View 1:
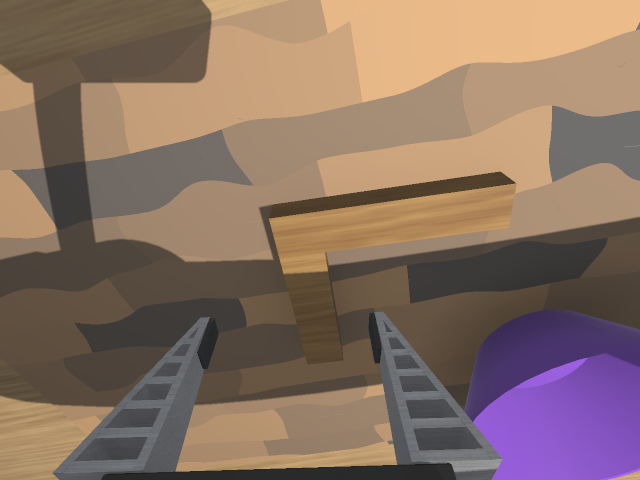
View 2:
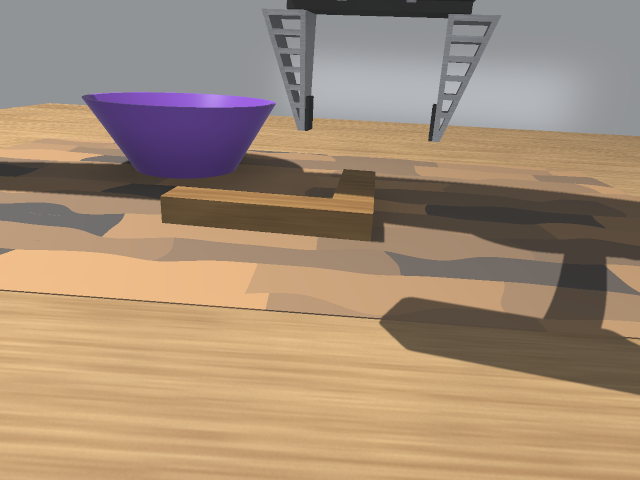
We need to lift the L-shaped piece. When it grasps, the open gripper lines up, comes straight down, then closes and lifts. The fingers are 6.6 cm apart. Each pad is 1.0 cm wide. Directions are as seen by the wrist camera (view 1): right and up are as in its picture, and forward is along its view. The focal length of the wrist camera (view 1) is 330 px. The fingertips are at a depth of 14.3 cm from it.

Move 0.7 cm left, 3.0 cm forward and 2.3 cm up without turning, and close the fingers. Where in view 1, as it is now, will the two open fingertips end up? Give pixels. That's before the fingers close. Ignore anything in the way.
(221, 267) and (346, 263)

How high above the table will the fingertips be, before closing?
1.2 cm

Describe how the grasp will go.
It's held firmly, and lifts cleanly.
